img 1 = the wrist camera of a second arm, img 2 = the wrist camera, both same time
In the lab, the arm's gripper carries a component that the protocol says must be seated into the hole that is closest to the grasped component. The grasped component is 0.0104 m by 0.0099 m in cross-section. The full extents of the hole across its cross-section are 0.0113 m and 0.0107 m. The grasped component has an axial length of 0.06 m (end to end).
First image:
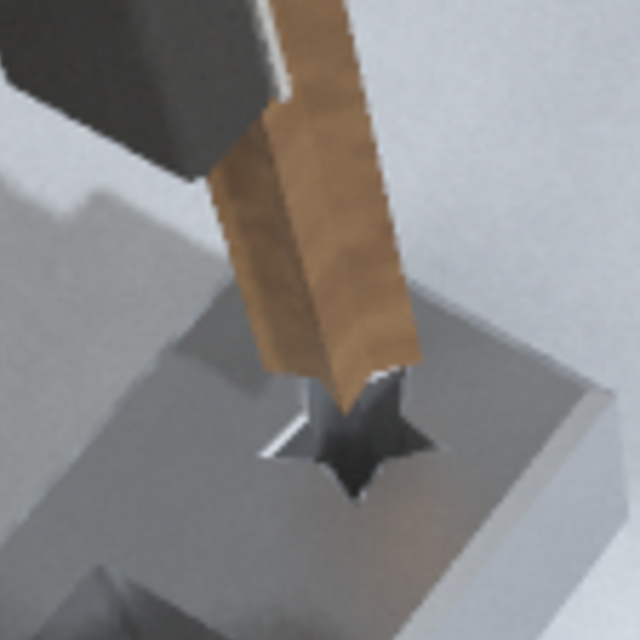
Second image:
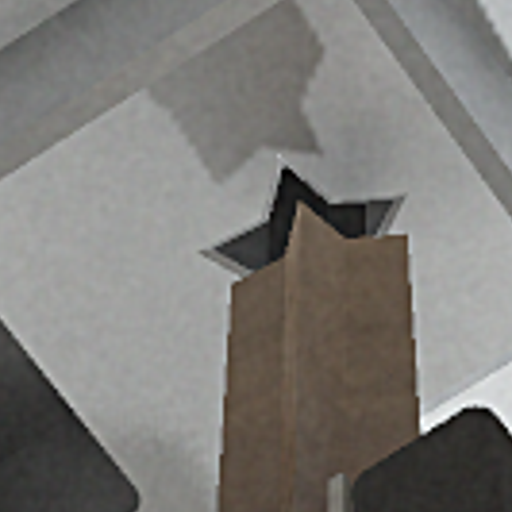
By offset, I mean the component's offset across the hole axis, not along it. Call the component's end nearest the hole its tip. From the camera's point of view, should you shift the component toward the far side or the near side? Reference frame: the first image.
The near side
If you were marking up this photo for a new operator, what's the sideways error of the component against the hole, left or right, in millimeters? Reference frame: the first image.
Right, 1 mm
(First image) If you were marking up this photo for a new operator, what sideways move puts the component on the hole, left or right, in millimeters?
Left, 1 mm
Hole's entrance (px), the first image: (353, 424)
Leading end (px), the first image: (344, 346)
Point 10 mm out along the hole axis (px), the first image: (333, 349)
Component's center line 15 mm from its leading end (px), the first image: (312, 221)
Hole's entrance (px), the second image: (311, 254)
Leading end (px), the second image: (328, 283)
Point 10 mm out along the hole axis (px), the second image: (311, 331)
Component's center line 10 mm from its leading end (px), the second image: (328, 366)
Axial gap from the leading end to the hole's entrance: 7 mm
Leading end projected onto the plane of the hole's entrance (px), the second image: (327, 229)
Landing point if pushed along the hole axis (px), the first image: (359, 401)
